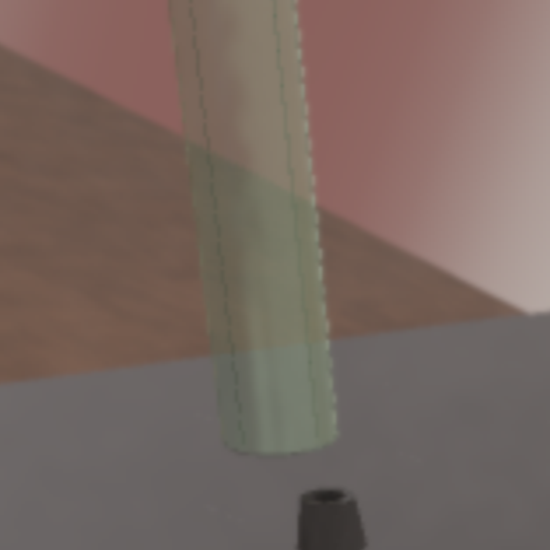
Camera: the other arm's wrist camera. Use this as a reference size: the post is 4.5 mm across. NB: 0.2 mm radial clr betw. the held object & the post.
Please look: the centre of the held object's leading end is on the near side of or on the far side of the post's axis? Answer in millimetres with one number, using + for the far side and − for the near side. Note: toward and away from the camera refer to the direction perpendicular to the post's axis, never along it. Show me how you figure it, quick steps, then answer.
Leading end at (280, 441), post at (327, 496)
Gap along the axis ≈ 2.3 mm
Pushed straight on, it lands at (284, 475)
Its miss has a component of 23.2 px to the far side
Scale that way ≈ 4.6 px/mm
Offset = 23.2 / 4.6 = 5.0 mm
So: 5.0
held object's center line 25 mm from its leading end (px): (235, 27)
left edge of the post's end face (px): (299, 498)
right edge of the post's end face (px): (355, 494)
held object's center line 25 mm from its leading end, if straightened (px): (238, 27)
